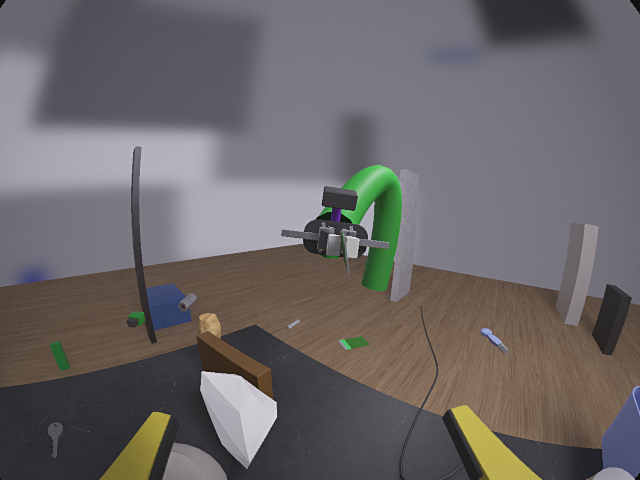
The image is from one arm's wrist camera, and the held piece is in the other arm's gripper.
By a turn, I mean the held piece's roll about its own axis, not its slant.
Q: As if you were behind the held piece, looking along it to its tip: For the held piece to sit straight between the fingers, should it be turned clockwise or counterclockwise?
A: counterclockwise
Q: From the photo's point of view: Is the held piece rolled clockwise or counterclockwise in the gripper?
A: counterclockwise
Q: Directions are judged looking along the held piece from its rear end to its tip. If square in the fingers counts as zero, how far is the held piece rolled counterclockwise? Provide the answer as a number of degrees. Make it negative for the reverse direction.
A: -15
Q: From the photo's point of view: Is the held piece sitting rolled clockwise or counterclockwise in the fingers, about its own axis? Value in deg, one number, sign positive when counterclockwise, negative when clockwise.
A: 15
